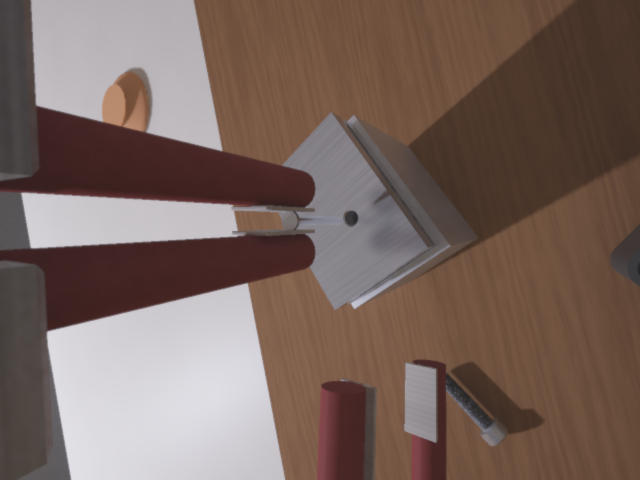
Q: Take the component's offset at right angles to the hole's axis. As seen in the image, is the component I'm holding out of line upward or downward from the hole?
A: downward
